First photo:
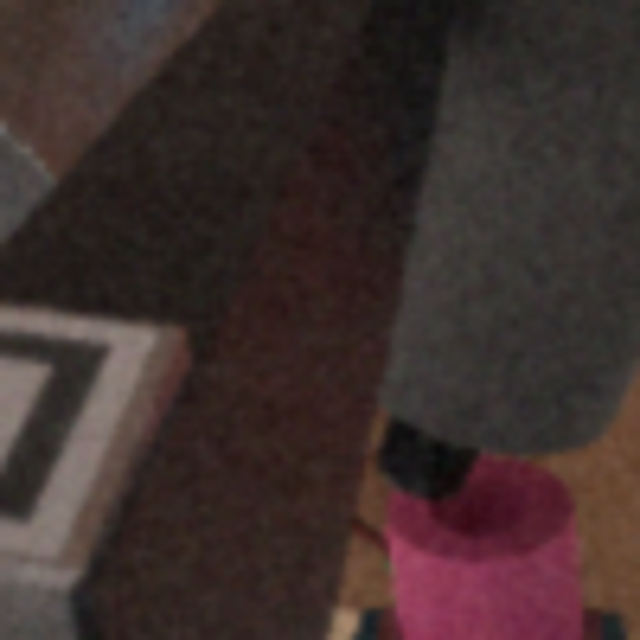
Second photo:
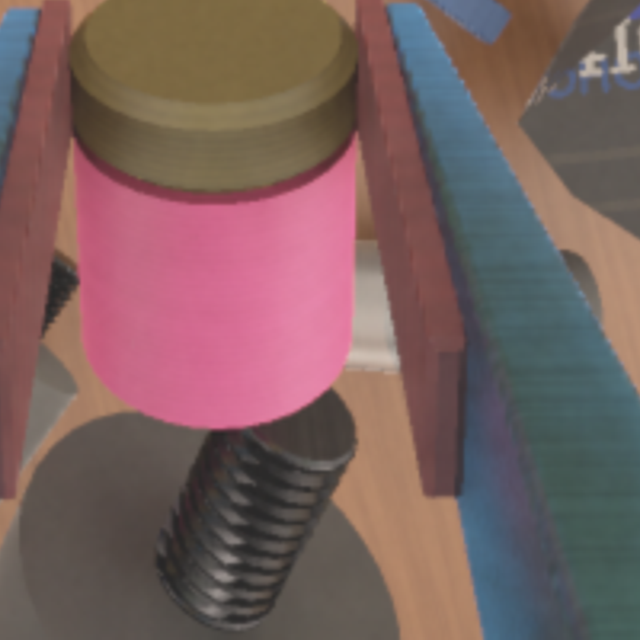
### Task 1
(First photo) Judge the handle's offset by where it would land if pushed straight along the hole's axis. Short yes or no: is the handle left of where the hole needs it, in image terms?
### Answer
Yes

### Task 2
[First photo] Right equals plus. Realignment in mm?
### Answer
5.9 mm

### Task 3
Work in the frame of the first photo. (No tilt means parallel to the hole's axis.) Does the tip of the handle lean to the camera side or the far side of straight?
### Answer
It leans to the far side, by 4°.

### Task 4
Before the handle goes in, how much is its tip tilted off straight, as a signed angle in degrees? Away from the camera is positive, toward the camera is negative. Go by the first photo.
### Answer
+4°

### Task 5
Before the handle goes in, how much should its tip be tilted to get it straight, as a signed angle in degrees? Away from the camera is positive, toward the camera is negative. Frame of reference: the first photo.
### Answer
-4°

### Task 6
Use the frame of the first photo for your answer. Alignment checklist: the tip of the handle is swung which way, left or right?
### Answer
left

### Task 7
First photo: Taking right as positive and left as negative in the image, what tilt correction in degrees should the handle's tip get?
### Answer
22°

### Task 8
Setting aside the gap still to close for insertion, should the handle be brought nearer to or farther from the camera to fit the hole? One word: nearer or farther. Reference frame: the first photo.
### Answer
farther

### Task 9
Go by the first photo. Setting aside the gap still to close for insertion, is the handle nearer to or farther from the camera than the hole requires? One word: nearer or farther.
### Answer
nearer
